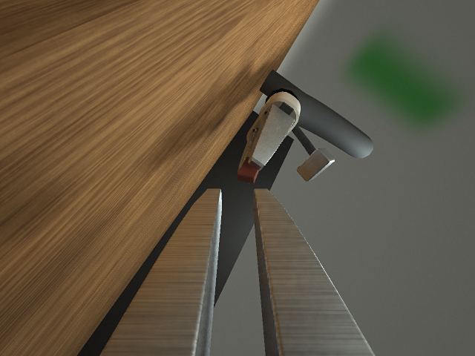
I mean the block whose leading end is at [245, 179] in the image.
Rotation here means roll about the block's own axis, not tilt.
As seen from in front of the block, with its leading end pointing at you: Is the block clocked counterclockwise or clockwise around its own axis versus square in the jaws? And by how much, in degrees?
Counterclockwise, 28.4°
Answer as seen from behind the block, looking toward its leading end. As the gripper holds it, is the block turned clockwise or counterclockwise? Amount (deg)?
Clockwise, 28.4°
